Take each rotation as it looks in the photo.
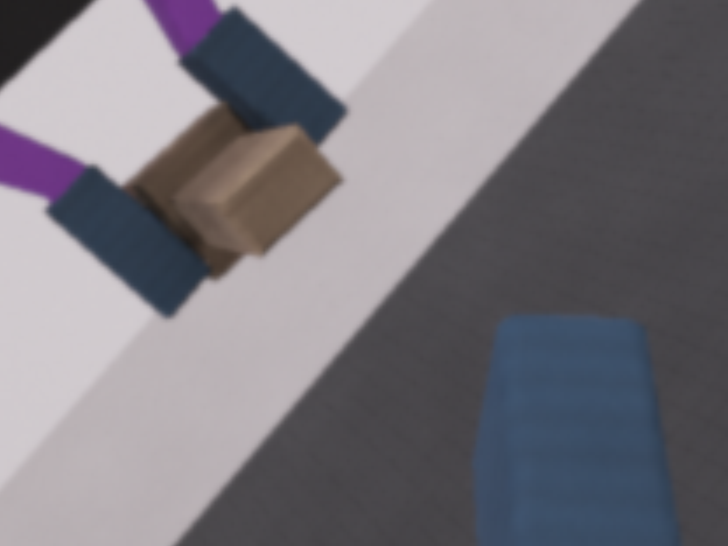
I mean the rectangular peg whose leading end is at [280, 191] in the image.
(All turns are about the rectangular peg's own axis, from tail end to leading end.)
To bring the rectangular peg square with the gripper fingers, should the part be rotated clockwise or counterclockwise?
Counterclockwise
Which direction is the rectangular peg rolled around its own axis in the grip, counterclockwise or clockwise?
Clockwise
